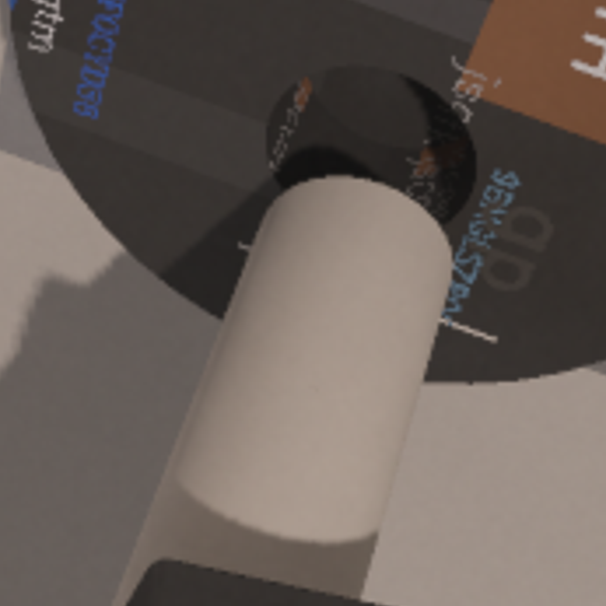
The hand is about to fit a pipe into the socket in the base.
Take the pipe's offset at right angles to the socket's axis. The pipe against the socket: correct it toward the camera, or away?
toward the camera
